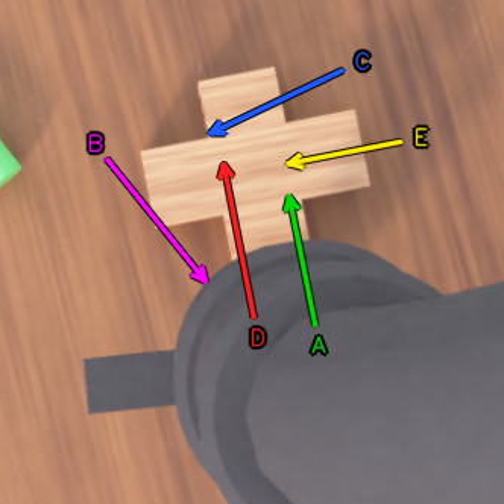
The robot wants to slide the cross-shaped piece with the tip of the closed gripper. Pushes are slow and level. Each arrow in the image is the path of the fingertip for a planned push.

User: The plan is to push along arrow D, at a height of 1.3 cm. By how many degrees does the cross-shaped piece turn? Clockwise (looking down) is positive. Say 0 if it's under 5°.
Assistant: 22
